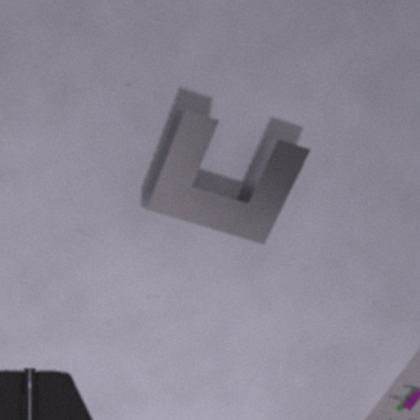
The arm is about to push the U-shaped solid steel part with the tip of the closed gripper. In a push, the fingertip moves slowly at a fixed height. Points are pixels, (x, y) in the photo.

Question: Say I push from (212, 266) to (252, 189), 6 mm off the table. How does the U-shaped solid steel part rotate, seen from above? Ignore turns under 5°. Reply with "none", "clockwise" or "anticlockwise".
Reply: anticlockwise
